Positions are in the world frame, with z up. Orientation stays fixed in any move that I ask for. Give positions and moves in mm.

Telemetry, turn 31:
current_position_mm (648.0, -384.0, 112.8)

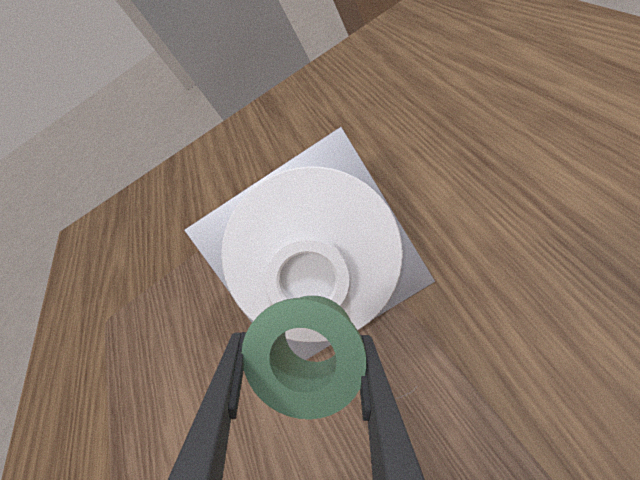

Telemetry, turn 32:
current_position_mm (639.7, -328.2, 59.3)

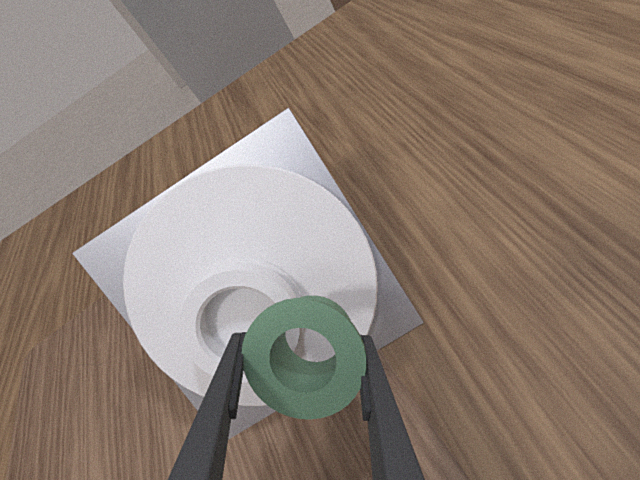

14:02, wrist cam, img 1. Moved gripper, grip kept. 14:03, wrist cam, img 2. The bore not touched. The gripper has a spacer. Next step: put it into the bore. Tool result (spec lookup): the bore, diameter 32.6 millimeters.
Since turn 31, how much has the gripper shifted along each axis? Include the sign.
(-8.3, 55.8, -53.5)
